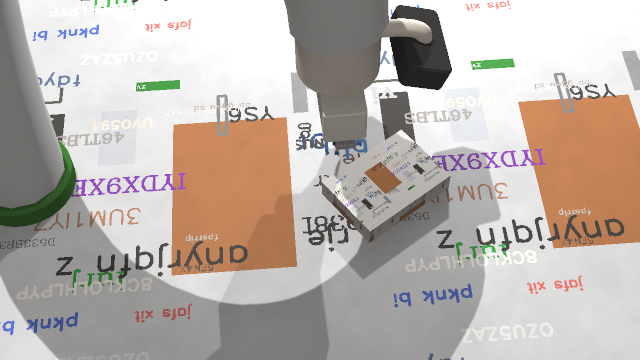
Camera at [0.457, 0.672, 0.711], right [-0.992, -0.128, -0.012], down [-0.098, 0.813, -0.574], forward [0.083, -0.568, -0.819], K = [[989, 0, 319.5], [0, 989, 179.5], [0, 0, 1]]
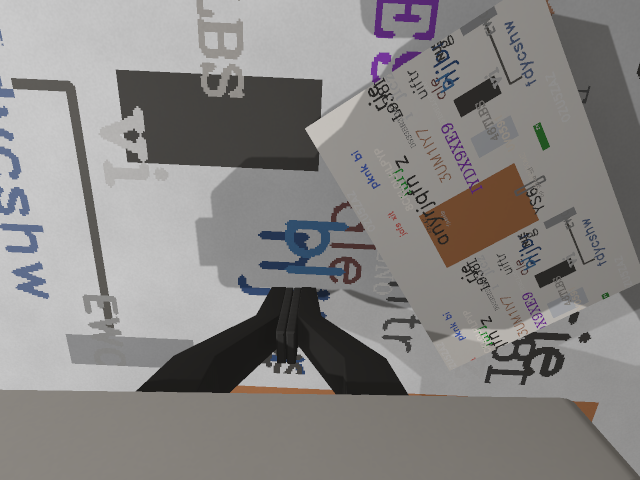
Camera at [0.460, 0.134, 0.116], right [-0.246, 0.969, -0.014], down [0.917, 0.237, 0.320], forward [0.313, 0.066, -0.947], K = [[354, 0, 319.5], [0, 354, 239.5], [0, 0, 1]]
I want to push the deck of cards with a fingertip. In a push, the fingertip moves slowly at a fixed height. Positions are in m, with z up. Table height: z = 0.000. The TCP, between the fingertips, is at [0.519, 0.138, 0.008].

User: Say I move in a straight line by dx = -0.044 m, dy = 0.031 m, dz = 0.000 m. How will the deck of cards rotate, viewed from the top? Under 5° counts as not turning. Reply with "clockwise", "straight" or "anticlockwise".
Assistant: clockwise

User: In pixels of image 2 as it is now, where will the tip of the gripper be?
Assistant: [421, 201]

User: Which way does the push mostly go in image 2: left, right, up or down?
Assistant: right

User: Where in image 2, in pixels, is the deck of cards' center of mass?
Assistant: [473, 202]

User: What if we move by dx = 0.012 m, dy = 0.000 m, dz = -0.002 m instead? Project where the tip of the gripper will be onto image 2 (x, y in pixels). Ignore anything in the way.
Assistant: [287, 326]

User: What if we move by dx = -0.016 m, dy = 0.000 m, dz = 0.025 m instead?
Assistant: [299, 295]

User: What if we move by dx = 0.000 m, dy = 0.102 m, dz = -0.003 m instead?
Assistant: [564, 359]

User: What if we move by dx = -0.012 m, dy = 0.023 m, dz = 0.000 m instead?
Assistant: [369, 284]
